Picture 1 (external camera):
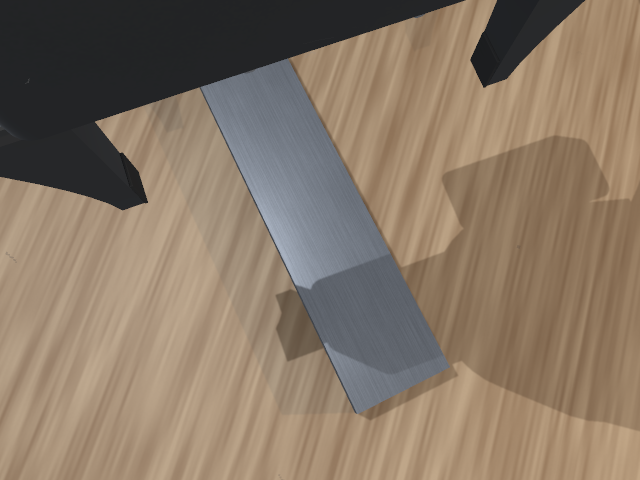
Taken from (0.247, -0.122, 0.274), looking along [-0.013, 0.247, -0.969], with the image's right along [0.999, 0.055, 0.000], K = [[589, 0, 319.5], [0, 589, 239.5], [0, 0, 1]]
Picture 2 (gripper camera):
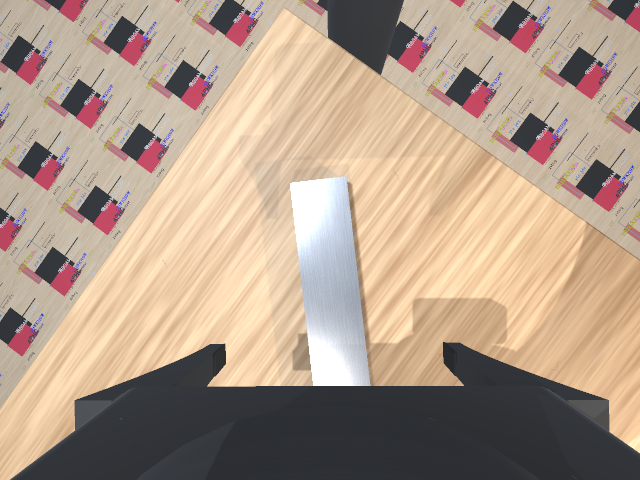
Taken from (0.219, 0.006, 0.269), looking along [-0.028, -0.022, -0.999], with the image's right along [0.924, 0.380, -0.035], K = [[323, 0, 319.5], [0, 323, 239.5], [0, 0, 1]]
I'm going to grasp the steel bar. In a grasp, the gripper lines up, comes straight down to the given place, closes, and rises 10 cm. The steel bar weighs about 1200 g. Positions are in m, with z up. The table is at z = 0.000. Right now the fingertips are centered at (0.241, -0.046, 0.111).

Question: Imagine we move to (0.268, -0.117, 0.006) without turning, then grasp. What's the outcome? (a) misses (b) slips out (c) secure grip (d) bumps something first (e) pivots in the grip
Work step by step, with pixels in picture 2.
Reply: Open fingertips: (265, 398) and (395, 398)
Their height above the table: 0.006 m
Way in: clear.
The fingers overlap it by 0.012 m from their tips.
Width at the pads: 0.044 m
Once gripped, the pads press on it head-on.
Weight: about 1200 g
Center of mass: (331, 296), 0.084 m horizontally from the middle of where it's gripped
That's more twist than the pads can resist.
Answer: e
